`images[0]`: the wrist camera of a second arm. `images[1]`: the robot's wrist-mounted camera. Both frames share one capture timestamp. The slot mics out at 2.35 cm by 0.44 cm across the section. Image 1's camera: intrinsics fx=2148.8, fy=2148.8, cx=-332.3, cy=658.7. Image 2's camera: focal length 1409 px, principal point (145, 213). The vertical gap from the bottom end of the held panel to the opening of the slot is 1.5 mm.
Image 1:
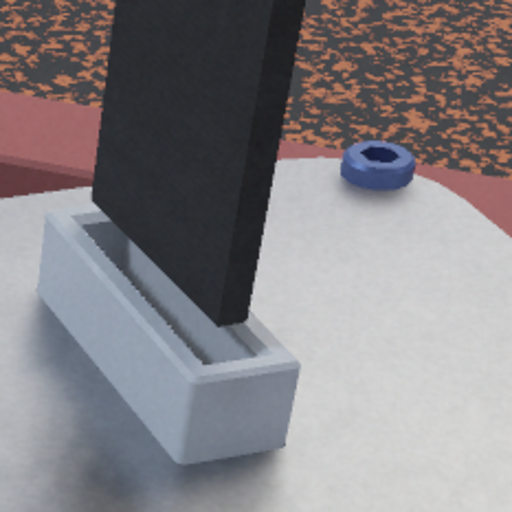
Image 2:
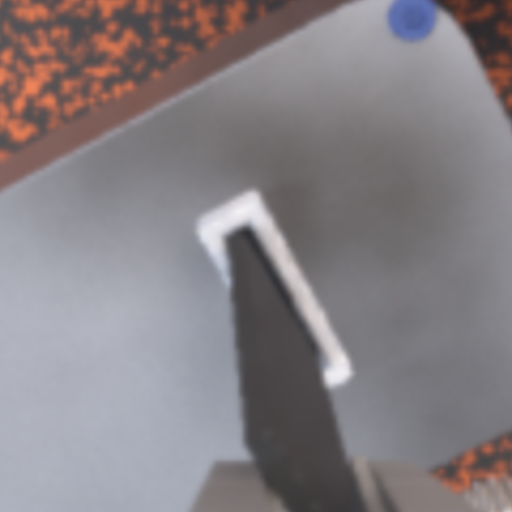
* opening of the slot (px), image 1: (166, 281)
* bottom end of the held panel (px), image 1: (165, 260)
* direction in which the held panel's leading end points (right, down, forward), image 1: [0.01, 0.78, 0.63]
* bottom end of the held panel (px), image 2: (274, 303)
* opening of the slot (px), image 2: (276, 305)
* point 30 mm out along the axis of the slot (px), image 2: (290, 376)
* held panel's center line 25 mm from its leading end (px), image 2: (285, 360)
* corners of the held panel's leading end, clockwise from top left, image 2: (225, 240), (242, 231), (321, 364), (305, 373)
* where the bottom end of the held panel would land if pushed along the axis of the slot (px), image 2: (273, 300)
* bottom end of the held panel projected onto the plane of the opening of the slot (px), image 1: (162, 276)
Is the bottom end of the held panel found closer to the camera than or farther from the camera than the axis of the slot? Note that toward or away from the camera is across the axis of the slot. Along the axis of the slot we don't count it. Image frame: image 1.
farther
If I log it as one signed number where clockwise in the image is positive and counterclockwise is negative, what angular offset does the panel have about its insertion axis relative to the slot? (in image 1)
-2°
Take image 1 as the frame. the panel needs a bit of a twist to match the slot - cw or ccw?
cw
